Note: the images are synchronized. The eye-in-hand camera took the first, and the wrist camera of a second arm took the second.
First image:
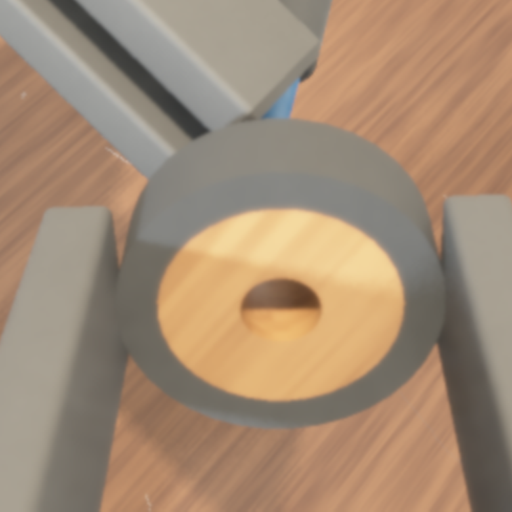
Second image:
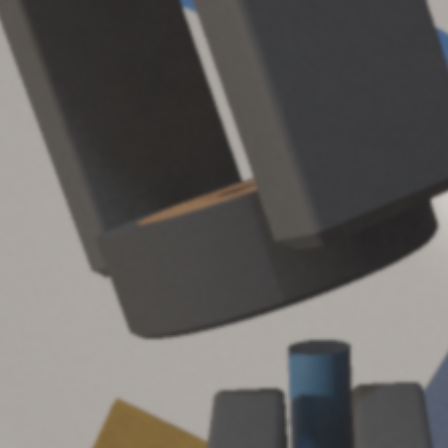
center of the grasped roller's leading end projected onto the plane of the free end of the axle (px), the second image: (289, 336)
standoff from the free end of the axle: 6.5 mm
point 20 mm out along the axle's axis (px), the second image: (313, 165)
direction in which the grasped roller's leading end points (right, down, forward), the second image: [0.31, 0.94, 0.11]
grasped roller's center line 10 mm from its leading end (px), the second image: (258, 197)
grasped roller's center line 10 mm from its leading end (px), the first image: (281, 300)
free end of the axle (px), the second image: (319, 346)
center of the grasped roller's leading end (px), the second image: (287, 280)
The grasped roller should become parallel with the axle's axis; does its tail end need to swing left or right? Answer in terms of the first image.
left
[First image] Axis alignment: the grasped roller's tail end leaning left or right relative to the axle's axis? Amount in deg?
8° right
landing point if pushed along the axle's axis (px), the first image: (290, 204)
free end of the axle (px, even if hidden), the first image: (241, 197)
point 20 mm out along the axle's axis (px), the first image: (203, 330)
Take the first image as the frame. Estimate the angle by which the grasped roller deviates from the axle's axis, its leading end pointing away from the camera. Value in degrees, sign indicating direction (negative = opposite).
15
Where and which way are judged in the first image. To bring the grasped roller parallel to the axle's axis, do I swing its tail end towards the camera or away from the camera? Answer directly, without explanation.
away
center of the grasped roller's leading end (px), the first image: (280, 244)
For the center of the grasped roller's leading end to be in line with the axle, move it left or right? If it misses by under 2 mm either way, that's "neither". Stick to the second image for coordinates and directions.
right
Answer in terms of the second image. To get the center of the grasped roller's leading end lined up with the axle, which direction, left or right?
right
